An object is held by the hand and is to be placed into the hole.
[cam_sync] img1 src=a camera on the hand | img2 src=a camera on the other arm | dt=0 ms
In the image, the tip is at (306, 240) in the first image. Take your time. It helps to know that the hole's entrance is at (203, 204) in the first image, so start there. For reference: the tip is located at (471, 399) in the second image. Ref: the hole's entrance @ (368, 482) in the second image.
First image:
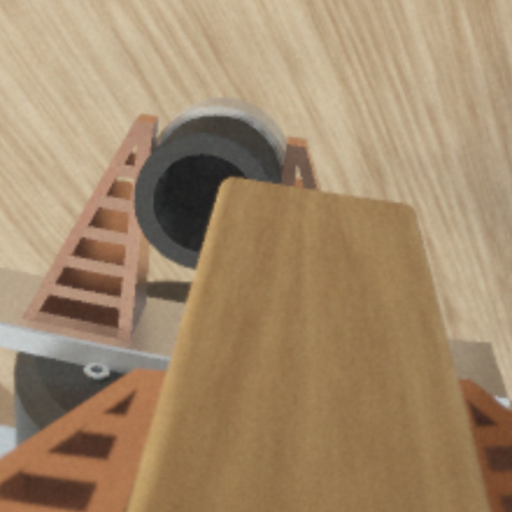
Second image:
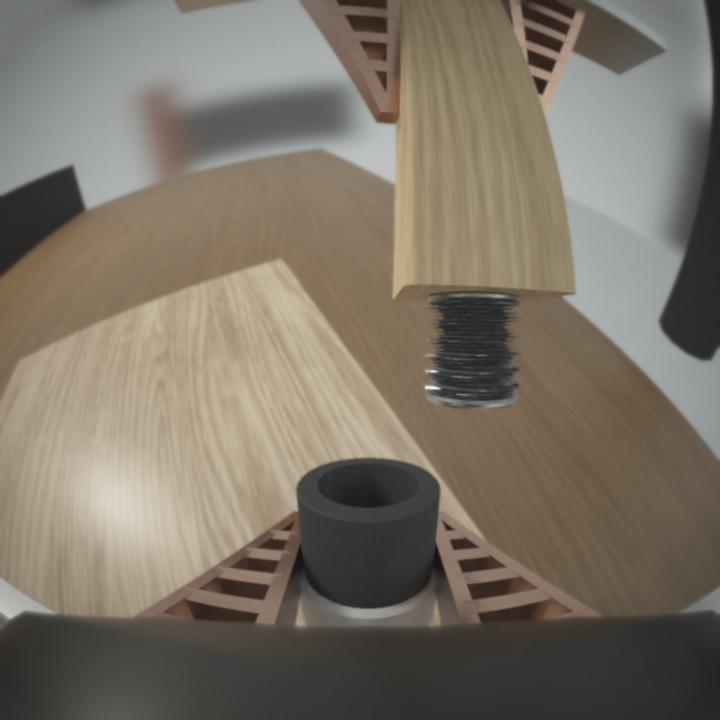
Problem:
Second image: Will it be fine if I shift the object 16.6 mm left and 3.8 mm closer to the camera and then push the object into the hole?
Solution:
Yes. It's already straight, so go ahead.
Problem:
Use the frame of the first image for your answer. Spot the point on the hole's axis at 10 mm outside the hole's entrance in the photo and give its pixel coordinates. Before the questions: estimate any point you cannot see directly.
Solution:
(195, 222)
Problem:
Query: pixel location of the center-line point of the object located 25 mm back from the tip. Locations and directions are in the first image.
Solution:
(303, 308)
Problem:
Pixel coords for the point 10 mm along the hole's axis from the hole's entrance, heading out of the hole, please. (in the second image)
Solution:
(368, 425)
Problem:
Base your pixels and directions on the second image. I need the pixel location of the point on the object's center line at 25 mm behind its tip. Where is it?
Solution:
(472, 246)
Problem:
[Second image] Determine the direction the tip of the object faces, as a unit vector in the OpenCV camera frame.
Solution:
[0.01, 0.99, 0.12]
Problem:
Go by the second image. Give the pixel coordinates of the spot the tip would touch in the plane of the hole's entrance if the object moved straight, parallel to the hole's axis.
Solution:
(466, 476)
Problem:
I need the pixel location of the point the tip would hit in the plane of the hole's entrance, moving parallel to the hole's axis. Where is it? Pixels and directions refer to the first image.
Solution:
(307, 213)
